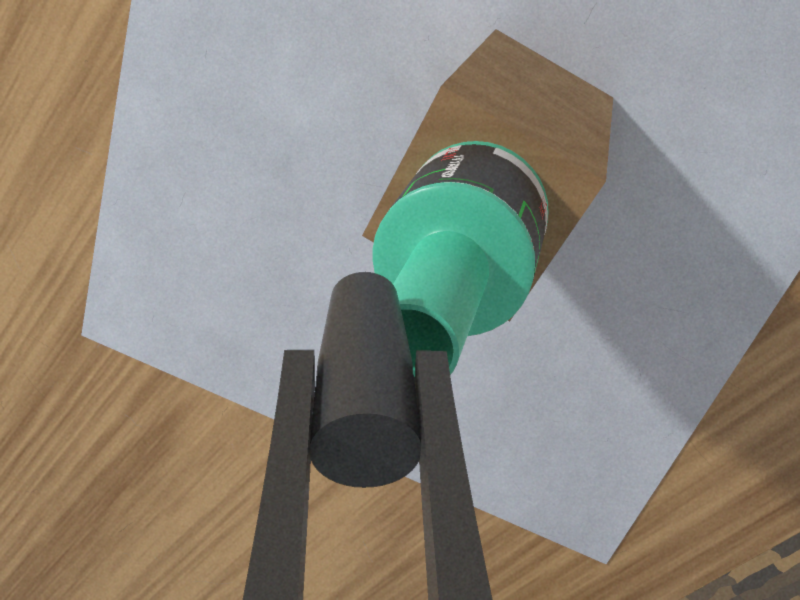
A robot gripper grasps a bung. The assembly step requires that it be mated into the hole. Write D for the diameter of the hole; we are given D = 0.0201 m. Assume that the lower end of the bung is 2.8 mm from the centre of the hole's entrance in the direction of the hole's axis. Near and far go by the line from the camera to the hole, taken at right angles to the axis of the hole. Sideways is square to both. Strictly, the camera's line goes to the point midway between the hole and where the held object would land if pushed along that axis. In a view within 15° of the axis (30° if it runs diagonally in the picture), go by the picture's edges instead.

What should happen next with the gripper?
Tilt the bung's back end 20° left and 5° towards the camera, pivoting on its tip. Move the bung 15.1 mm right and 7.1 mm away from the camera. Then guide it straight in.
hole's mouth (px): [411, 347]
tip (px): [364, 298]
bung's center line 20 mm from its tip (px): [364, 358]
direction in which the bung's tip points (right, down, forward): [-0.04, -0.63, 0.77]
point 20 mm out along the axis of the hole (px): [390, 392]
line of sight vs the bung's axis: 39°
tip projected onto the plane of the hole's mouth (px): [367, 293]
